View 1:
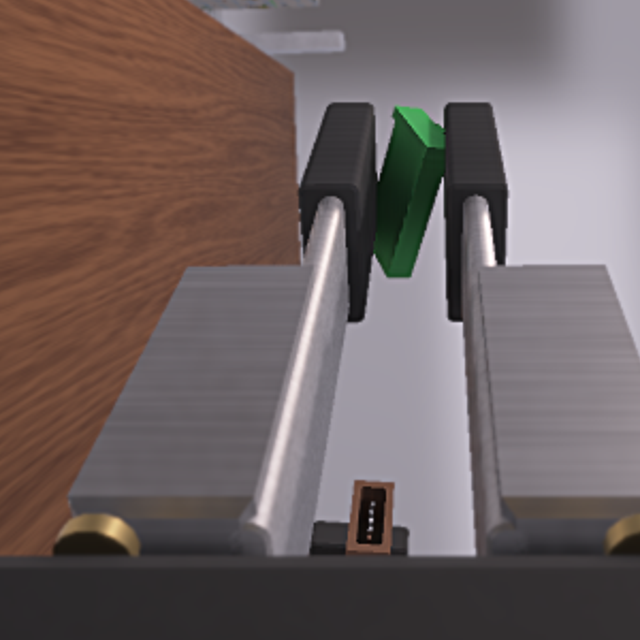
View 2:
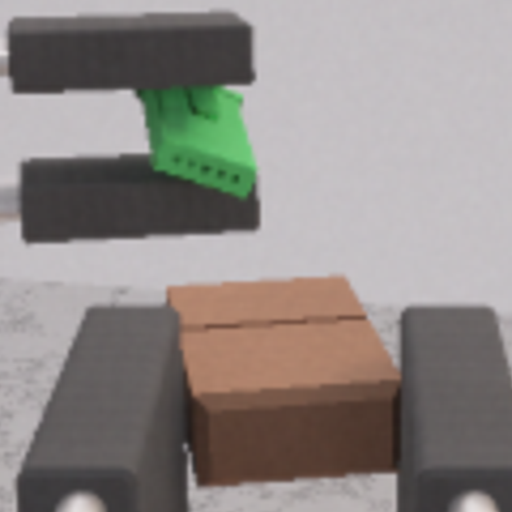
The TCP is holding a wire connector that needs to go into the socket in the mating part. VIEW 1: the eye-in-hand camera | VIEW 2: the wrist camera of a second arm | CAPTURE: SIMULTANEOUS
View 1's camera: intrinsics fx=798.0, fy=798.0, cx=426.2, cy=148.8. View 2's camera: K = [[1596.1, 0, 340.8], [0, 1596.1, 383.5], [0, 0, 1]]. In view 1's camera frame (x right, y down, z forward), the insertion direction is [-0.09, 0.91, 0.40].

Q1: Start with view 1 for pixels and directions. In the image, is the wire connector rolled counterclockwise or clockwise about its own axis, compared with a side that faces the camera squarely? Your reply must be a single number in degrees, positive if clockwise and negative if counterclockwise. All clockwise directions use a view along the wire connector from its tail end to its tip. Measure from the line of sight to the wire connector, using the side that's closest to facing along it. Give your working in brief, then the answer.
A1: Across its tip, its midline runs from [373, 255] to [398, 256]
Square to the camera, that would run from [373, 252] to [398, 259]
So it's rolled about 28° counterclockwise
Final answer: -28
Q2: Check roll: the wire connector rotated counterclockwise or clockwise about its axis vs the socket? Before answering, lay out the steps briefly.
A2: Across its tip, its midline runs from [373, 255] to [398, 256]
Matched to the socket, that would run from [372, 252] to [398, 259]
So it's rolled about 23° counterclockwise
Final answer: counterclockwise
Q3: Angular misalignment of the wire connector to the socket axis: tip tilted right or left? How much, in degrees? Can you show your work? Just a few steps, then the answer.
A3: Tip at [385, 256]
20 mm back along its center line: [417, 150]
If it were straight, that would be at [394, 147]
The difference has a component of 23.3 px right
At about 6.34 px/mm, that's 23.3 / 6.34 = 3.7 mm
Its tail end leans asin(3.7 / 20) = 11° that way, so its tip points left
Final answer: 11 degrees left
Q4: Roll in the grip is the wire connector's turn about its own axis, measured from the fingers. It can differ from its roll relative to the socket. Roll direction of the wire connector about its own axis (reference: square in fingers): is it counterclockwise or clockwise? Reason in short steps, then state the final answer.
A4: Across its tip, its midline runs from [373, 255] to [398, 256]
Square in the fingers, that would run from [372, 252] to [398, 259]
So it's rolled about 23° counterclockwise
Final answer: counterclockwise
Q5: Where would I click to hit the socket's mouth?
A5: [371, 514]
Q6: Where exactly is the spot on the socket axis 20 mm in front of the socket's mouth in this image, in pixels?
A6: [378, 436]
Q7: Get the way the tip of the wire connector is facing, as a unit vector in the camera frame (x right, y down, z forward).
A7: [-0.27, 0.88, 0.39]
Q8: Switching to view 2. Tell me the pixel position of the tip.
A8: [206, 169]
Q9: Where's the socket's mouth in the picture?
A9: [257, 322]
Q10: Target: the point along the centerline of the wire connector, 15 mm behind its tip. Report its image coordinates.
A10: [194, 120]
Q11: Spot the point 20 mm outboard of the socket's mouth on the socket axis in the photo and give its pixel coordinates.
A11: [232, 255]
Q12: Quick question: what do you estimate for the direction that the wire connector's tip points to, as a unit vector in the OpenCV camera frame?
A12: [0.17, 0.55, -0.82]
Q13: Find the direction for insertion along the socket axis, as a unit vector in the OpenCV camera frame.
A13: [0.18, 0.39, -0.90]
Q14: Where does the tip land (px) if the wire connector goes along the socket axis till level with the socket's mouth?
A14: [269, 332]
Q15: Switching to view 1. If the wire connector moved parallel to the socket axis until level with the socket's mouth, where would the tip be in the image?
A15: [366, 509]
